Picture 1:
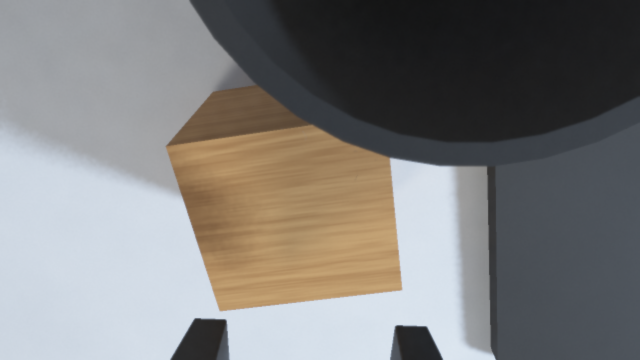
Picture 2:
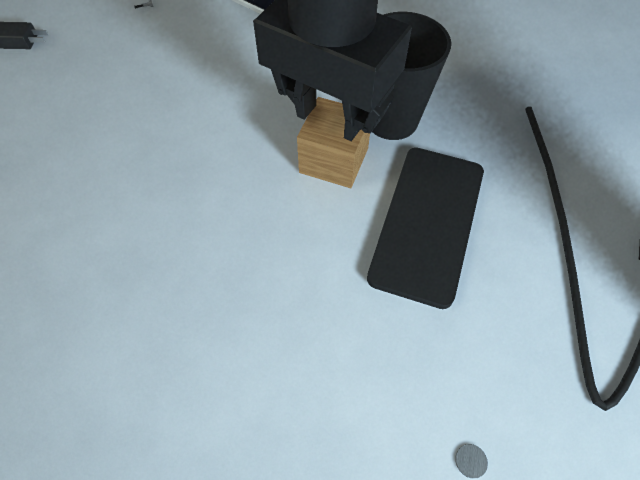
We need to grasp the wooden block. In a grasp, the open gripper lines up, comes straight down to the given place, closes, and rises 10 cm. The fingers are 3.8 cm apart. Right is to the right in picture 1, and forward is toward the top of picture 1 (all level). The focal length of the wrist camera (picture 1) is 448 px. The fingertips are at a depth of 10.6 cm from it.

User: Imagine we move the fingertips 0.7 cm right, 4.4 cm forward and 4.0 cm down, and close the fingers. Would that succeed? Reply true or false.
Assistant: false

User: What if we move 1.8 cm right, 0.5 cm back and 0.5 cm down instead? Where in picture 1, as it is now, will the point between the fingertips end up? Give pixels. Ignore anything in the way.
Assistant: [381, 355]

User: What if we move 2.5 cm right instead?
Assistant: [414, 355]

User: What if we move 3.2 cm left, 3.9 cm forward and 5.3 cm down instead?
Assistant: [208, 123]

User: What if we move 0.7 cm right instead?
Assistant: [339, 354]

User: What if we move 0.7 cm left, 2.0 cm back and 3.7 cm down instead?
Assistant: [291, 310]

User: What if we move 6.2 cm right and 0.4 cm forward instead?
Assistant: [579, 342]
